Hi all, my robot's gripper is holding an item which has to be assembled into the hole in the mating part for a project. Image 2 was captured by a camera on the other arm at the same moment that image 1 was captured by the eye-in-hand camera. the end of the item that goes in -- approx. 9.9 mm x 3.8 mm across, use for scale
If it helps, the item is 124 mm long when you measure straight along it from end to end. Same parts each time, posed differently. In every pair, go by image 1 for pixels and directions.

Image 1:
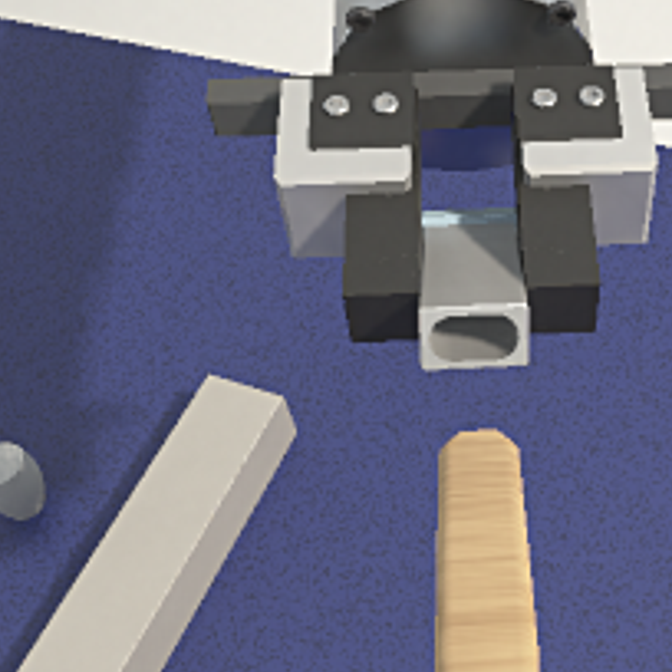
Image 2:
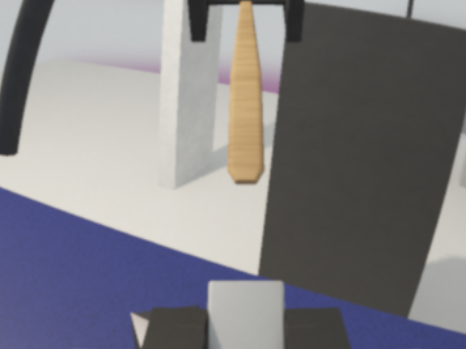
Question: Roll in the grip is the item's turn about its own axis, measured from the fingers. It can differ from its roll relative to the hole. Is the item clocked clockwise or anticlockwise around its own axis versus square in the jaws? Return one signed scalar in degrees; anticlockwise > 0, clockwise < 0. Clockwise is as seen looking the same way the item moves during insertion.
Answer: 0

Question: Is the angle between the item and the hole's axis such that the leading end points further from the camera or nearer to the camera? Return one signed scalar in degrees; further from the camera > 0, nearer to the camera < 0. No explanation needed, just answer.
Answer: 0

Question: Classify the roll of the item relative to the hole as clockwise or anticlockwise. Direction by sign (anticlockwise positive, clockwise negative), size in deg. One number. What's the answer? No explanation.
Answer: 0
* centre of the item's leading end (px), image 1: [478, 438]
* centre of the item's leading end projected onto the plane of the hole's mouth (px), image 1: [474, 338]

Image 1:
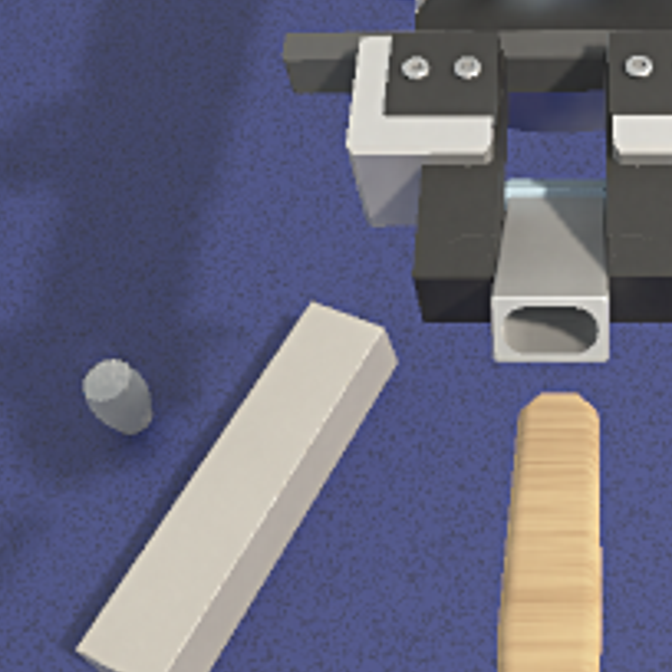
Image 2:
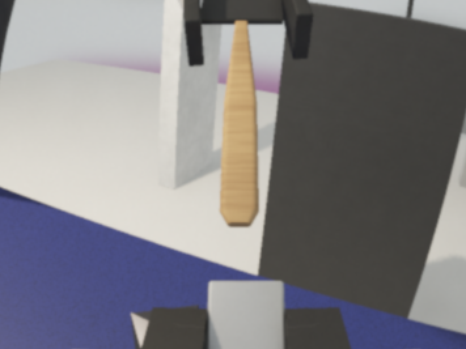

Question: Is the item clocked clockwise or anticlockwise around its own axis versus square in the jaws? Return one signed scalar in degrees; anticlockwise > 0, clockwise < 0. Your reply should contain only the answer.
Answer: 0

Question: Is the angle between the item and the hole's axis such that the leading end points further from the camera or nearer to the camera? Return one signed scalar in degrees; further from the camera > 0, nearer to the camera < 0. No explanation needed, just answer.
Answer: 0

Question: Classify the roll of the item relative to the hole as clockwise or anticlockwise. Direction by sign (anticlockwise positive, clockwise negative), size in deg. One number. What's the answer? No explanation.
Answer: 0
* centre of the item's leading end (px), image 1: [559, 401]
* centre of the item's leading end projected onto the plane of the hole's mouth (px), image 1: [562, 333]

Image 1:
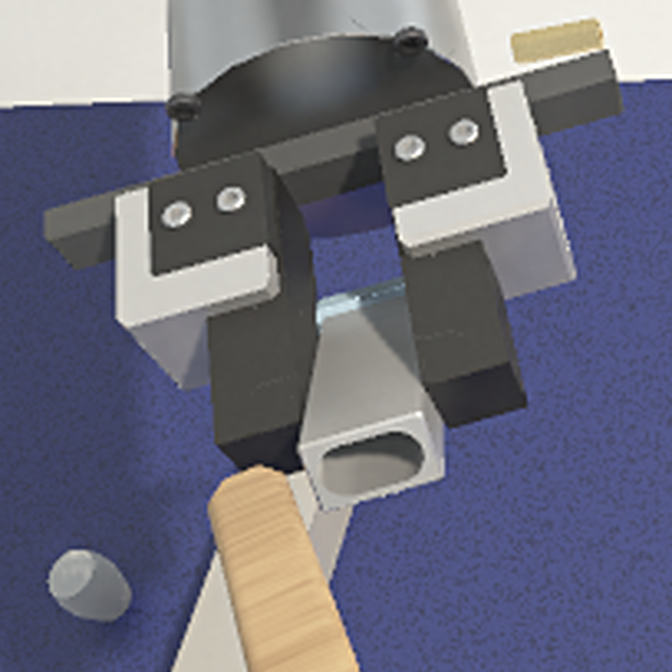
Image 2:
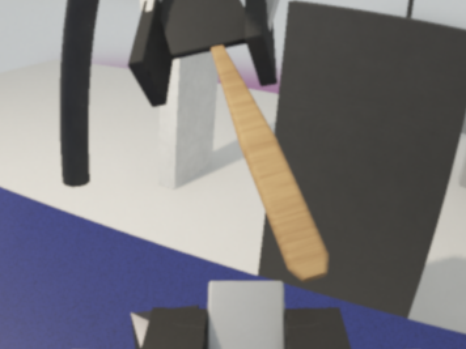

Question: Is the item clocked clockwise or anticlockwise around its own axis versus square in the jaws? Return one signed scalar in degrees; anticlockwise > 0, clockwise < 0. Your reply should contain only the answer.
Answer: +13

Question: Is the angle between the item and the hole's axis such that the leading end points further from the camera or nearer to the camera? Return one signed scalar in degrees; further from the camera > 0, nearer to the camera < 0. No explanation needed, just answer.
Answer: +8

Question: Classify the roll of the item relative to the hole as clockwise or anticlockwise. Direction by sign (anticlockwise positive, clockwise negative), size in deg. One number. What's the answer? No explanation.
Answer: -2
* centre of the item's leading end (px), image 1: [243, 480]
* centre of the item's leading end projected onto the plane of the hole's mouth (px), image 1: [245, 474]

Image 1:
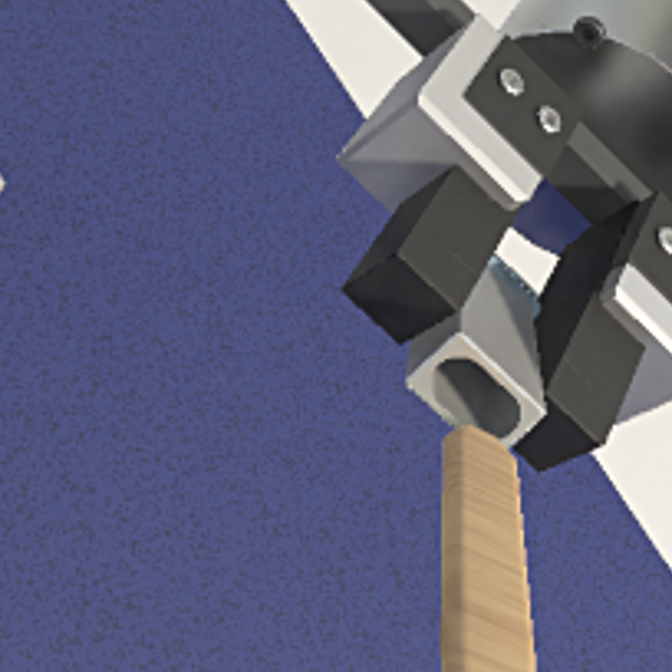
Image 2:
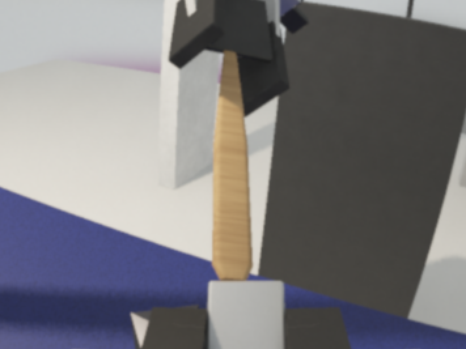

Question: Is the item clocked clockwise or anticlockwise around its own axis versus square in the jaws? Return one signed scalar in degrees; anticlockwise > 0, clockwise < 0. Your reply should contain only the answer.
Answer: -32

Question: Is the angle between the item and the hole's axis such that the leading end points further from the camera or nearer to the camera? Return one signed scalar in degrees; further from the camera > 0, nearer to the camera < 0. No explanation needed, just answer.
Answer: -2

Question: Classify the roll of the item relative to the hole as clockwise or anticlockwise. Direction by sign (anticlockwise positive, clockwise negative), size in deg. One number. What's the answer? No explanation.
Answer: +16
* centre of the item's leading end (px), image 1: [479, 438]
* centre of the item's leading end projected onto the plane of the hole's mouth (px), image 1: [479, 426]
